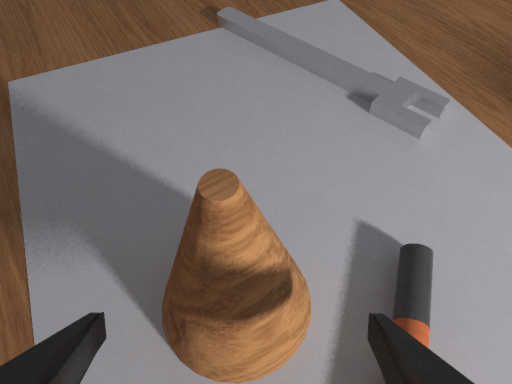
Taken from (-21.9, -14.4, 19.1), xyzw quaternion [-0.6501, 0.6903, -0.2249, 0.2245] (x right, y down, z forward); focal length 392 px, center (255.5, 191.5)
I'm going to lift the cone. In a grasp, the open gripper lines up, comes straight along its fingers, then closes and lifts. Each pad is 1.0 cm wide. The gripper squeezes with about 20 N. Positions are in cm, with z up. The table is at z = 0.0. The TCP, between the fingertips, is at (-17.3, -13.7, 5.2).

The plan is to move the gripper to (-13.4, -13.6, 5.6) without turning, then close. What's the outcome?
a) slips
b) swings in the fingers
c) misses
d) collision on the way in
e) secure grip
e
